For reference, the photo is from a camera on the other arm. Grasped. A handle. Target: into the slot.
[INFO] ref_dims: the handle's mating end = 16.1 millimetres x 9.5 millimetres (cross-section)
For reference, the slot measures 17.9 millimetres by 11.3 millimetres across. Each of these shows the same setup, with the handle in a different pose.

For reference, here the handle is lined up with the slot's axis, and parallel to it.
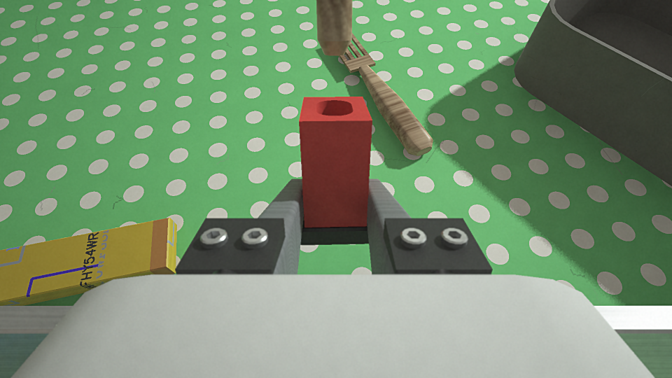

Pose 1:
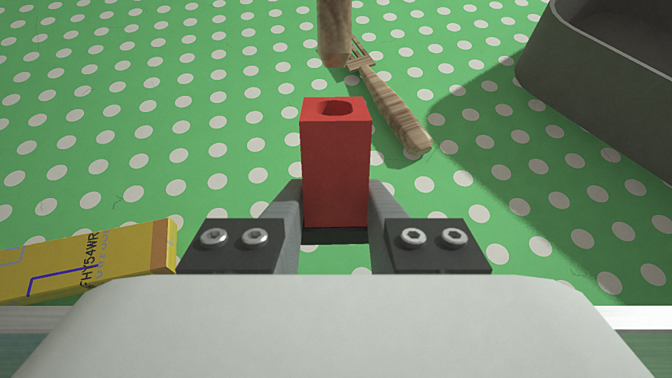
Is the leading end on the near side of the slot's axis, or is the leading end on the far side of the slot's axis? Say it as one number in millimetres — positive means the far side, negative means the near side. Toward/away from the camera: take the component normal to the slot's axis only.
+5.1
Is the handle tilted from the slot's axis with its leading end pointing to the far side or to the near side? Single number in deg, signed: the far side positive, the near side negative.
-7
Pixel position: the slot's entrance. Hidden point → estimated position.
(334, 107)

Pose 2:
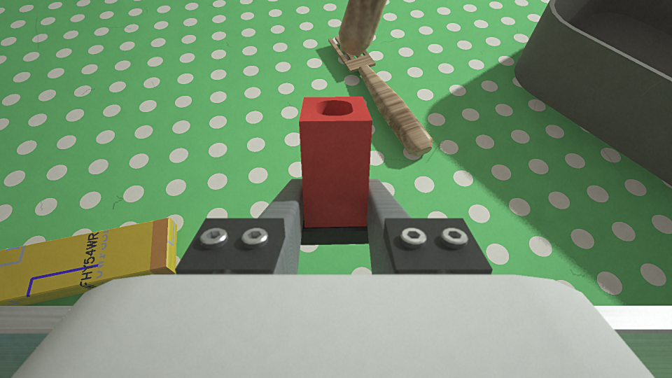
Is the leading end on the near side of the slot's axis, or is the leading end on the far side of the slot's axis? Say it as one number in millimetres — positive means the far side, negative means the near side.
+1.5
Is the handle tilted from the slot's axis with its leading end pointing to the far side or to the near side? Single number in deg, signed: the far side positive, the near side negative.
-1
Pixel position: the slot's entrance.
(334, 107)

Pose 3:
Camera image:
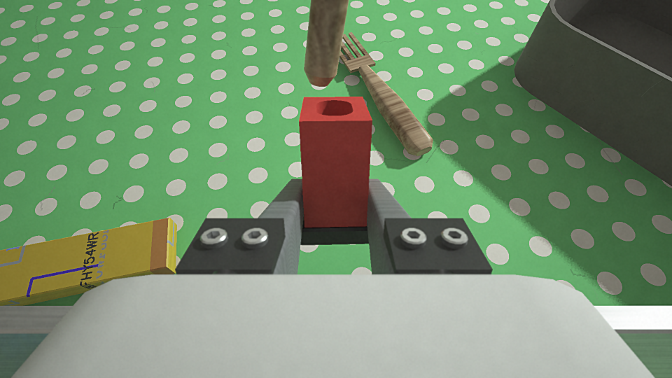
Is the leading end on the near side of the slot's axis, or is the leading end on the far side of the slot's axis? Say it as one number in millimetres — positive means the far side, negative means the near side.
+0.5
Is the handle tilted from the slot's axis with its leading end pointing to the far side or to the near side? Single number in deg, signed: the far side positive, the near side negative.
+10
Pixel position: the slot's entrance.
(334, 107)

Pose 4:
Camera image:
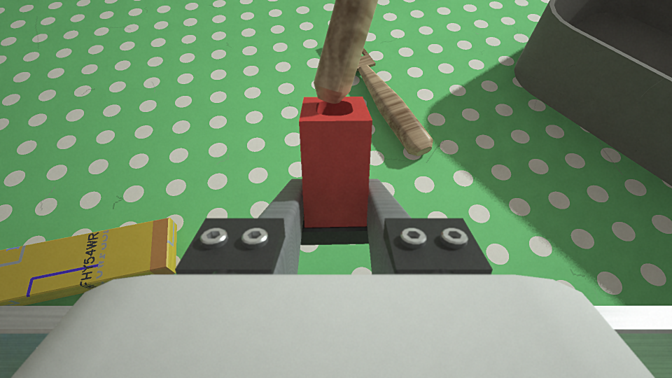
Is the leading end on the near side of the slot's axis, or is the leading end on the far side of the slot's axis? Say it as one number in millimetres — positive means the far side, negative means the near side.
0.0
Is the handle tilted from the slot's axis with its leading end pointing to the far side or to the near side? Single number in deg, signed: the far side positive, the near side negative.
-6
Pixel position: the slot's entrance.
(334, 107)

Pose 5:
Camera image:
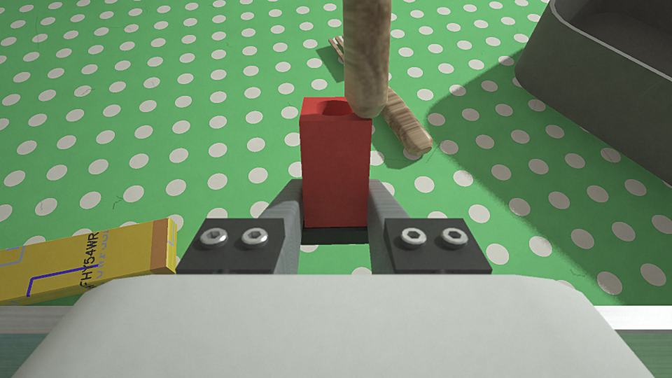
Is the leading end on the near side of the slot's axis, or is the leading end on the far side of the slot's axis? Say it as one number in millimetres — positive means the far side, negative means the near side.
-9.6
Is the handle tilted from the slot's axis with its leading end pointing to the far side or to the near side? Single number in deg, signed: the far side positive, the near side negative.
+1
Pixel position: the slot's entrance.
(334, 107)

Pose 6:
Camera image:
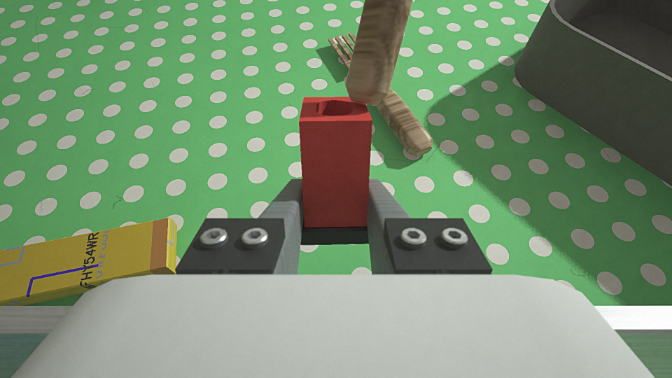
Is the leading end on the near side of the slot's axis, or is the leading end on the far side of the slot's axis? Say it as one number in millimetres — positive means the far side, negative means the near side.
+0.7
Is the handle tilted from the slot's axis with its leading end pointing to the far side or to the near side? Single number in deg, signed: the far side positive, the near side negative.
-16
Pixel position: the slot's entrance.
(334, 107)

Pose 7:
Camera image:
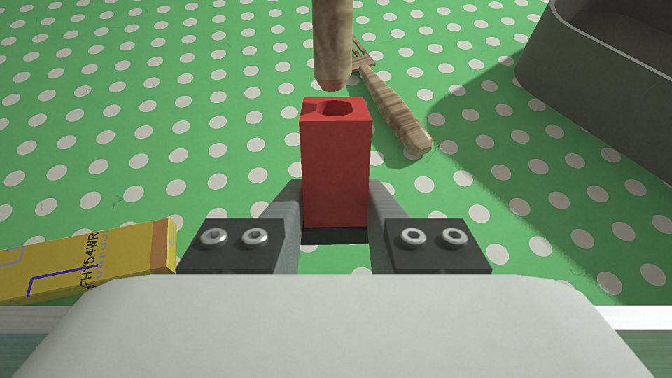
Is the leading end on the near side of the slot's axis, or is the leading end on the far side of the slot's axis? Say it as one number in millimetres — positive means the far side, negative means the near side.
+2.2
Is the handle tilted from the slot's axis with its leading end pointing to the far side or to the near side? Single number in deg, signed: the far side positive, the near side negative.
0
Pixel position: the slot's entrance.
(334, 107)
